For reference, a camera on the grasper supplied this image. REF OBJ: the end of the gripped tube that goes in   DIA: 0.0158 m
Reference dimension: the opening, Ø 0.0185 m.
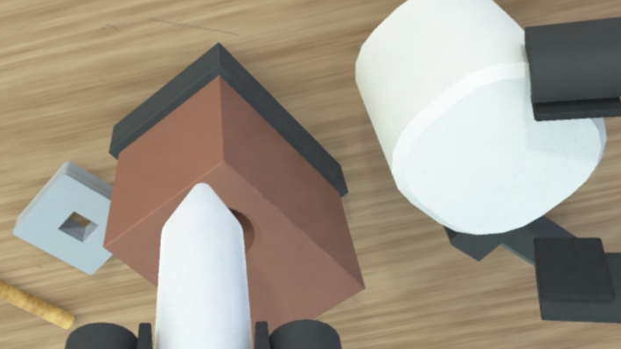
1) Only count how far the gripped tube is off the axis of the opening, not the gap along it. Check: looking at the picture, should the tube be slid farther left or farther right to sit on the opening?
Farther right
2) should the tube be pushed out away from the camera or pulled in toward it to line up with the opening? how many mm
pushed out away from the camera, 25.0 mm
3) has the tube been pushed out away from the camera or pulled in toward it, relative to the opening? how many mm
pulled in toward the camera, 25.0 mm
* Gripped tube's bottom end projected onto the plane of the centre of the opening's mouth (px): (201, 158)
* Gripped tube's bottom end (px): (202, 190)
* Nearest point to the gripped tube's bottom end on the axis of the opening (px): (218, 275)
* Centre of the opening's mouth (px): (217, 240)
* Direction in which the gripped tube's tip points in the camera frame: [-0.03, -0.52, 0.85]
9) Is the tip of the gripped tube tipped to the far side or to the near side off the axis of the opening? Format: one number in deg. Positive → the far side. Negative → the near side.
0
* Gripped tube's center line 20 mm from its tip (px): (202, 259)
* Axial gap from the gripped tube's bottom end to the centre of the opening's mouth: 11.4 mm
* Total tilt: 0°
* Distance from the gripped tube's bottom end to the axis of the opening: 25.2 mm
